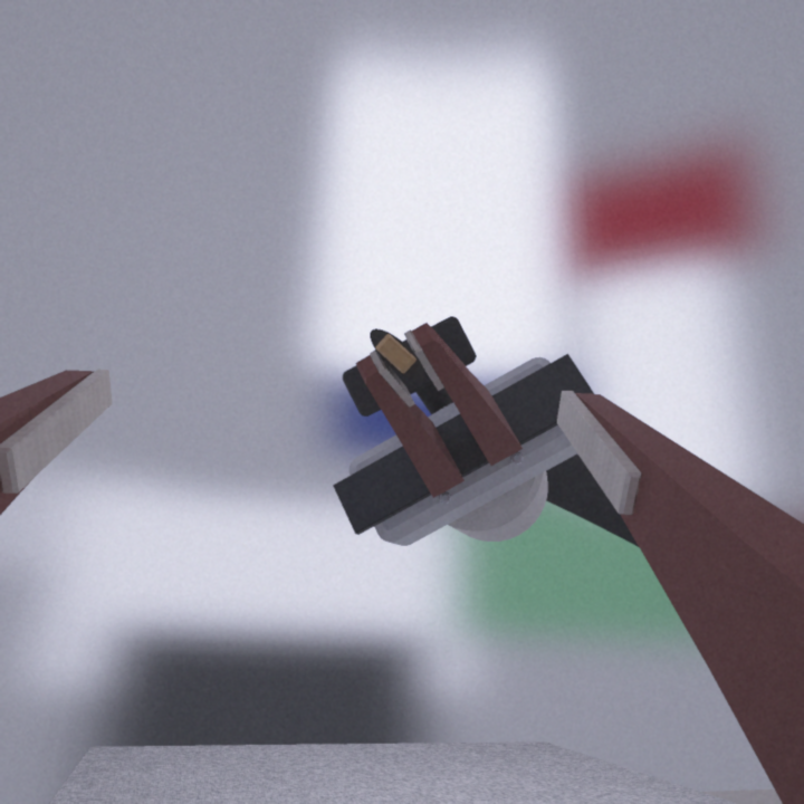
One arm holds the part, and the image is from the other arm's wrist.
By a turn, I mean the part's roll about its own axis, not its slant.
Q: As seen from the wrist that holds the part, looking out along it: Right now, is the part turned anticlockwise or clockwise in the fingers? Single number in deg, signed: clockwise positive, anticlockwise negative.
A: 18
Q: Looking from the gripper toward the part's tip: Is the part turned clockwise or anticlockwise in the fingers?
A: clockwise
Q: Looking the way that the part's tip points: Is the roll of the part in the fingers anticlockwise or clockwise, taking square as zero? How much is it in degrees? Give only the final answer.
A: 18° clockwise
